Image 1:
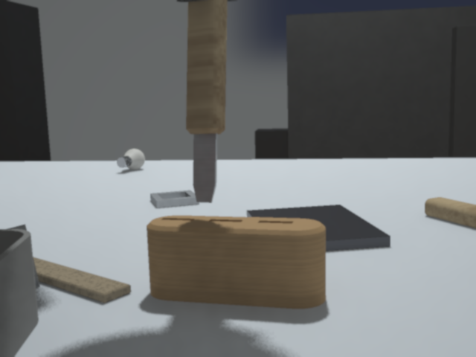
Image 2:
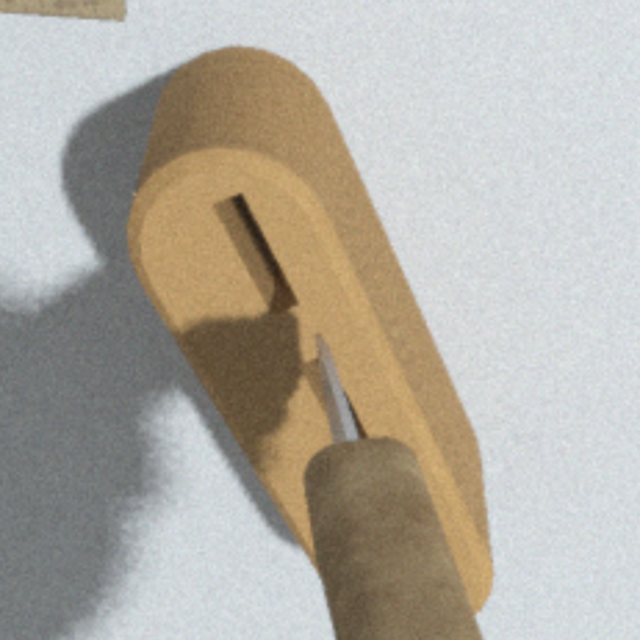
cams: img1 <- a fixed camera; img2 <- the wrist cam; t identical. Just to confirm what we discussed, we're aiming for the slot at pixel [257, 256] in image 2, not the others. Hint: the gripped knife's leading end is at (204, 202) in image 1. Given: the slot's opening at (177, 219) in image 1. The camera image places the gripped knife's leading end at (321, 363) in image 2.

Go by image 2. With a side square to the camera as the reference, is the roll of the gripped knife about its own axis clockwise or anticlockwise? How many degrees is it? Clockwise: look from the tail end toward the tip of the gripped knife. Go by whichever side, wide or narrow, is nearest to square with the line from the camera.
Clockwise, 8°
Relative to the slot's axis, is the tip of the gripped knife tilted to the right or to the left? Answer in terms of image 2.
Left
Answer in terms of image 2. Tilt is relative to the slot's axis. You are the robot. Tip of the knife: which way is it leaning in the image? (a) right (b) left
b
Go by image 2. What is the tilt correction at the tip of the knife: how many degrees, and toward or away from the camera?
5° toward the camera
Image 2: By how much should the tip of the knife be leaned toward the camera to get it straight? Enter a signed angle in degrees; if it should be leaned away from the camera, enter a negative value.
5°
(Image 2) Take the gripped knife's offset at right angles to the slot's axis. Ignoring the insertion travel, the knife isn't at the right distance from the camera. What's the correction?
Bring it closer to the camera.
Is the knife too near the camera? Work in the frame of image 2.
No
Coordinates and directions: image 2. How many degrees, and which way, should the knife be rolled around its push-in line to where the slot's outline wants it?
18° counterclockwise.
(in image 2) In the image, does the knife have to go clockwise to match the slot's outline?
No.
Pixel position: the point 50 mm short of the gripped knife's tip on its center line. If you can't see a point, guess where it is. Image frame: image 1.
(206, 91)
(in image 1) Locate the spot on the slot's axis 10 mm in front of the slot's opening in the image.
(176, 197)
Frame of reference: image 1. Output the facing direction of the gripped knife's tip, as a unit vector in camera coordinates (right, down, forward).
[-0.02, 1.00, 0.00]
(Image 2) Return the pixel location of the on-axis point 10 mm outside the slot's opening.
(252, 297)
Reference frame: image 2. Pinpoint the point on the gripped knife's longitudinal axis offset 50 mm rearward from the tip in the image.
(395, 609)
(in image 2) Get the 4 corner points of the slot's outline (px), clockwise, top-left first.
(211, 204), (241, 192), (300, 304), (271, 315)
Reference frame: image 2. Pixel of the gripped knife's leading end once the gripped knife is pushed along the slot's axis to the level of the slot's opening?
(322, 332)
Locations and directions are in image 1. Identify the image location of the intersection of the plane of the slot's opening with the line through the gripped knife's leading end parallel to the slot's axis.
(204, 218)
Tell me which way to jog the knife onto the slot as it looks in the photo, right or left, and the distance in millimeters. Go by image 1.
Left, 12.2 millimeters
